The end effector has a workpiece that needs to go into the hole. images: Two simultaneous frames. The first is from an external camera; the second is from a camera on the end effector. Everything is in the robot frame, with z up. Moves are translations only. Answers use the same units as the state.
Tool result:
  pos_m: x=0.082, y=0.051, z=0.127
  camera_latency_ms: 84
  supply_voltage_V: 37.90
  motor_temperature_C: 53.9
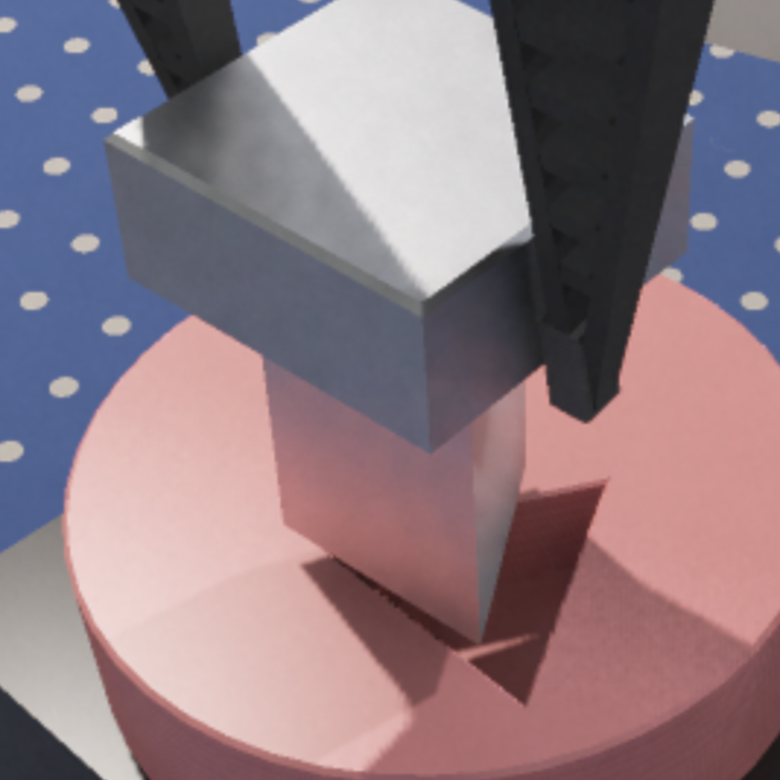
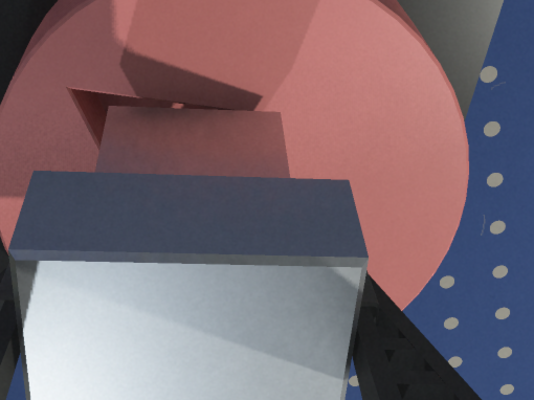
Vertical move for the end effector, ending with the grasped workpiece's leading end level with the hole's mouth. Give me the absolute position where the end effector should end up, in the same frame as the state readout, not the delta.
x=0.082, y=0.051, z=0.124

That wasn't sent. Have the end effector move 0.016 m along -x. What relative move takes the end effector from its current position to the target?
x=-0.016, y=0.000, z=0.000
